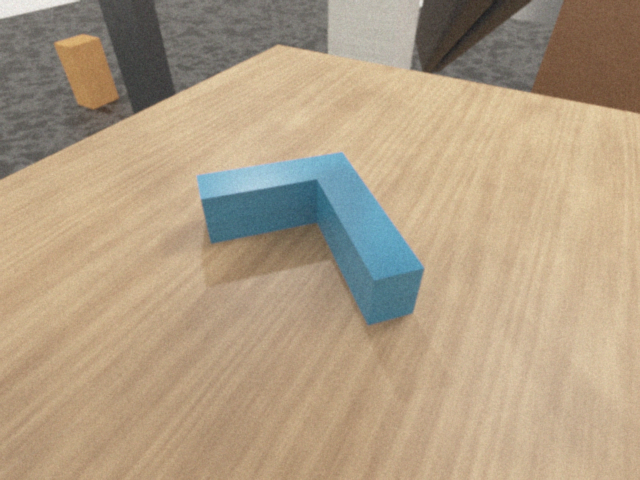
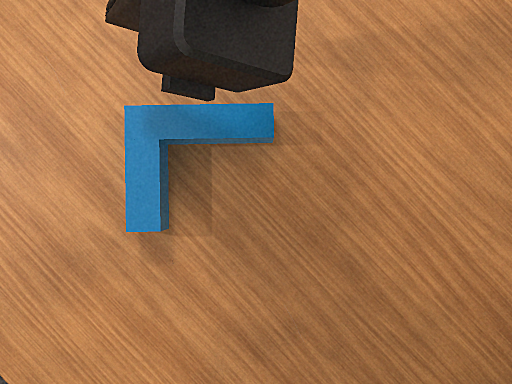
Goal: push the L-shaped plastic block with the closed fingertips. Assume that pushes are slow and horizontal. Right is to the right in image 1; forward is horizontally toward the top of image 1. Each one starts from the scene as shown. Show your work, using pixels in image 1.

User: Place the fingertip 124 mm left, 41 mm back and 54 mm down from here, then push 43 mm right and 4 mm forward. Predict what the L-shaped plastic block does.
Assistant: Center of mass: (315, 216)
Path: (146, 210) to (242, 204)
Looking along the push, its line passes 1 mm left of the center of mass.
That leaves almost no lever to turn it.
Answer: It slides along with almost no turn.

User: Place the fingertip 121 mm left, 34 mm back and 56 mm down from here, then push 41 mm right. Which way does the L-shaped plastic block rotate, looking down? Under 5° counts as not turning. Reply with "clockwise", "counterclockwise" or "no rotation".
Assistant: Center of mass: (315, 216)
Path: (159, 203) to (247, 204)
The line of the push goes through the center of mass.
That leaves almost no lever to turn it.
Answer: no rotation
